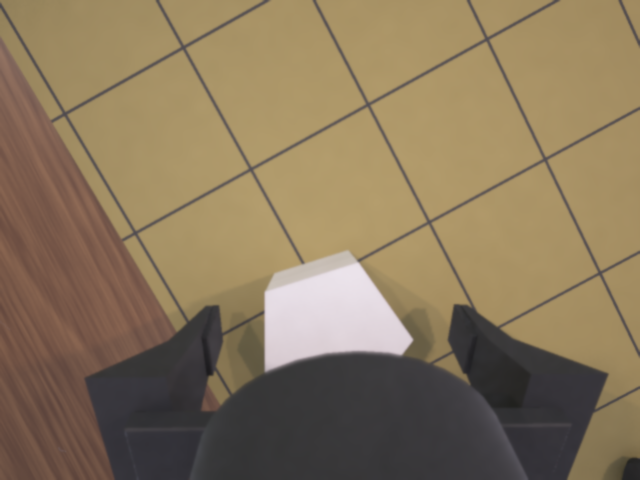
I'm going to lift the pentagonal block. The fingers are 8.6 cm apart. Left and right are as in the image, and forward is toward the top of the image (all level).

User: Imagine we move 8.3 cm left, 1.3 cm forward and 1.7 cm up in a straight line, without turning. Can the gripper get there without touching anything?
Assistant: No
